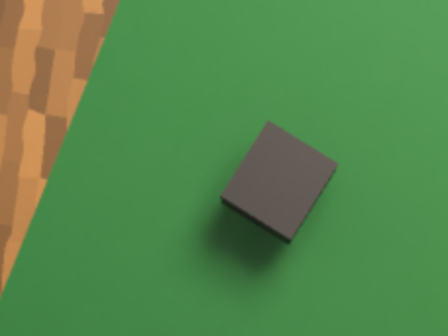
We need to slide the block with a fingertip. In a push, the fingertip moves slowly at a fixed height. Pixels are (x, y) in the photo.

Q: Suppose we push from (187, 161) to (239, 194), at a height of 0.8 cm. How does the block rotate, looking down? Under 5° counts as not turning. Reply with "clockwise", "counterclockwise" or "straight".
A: counterclockwise
